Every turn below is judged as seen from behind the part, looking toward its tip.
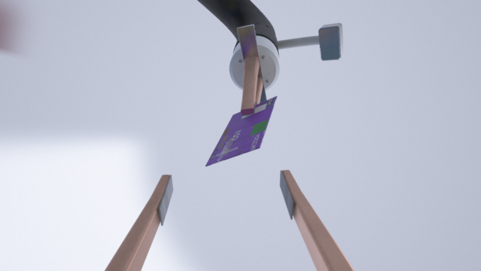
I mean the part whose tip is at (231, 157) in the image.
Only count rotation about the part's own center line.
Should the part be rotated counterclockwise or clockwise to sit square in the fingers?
counterclockwise

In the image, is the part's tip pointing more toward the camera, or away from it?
toward
